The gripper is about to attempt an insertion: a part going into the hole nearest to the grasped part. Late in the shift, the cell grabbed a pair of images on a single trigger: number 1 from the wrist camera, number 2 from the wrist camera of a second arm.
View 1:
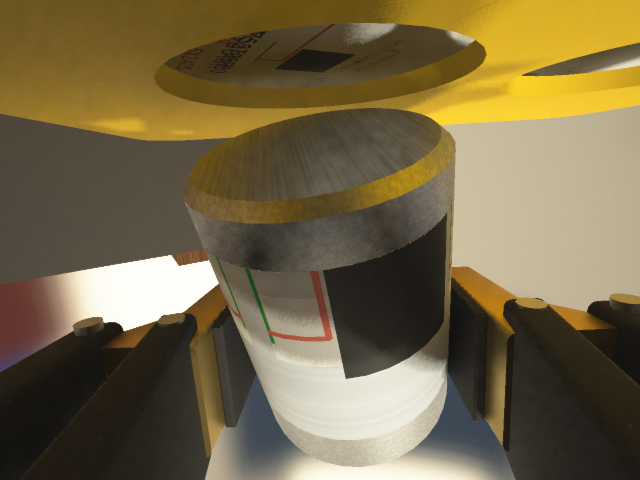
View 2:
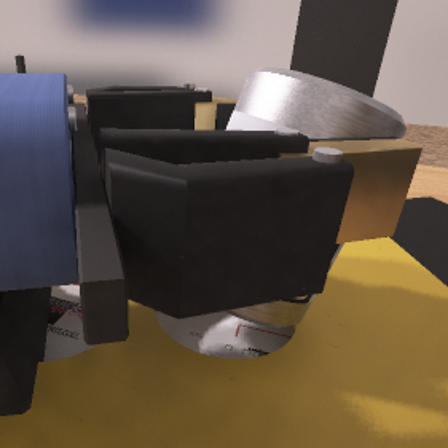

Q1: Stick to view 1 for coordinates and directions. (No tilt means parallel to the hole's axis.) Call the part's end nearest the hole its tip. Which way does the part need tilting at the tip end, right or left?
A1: Right
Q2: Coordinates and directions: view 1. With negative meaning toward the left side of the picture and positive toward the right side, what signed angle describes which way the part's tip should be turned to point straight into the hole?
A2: +6°
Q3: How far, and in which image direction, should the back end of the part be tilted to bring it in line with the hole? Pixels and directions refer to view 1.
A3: 6° to the left
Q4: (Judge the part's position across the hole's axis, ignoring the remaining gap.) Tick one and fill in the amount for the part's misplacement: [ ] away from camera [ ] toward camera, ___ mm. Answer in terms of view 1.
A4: Away from camera, 2.0 mm
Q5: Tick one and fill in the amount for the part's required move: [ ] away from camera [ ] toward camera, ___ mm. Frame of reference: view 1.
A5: Toward camera, 2.0 mm
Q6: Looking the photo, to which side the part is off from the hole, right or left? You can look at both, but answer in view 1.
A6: Left
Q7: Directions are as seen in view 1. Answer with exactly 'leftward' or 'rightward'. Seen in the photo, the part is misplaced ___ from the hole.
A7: leftward
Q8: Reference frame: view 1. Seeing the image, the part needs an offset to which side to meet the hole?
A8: The right
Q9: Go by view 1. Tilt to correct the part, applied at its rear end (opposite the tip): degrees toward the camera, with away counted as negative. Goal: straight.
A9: 20°
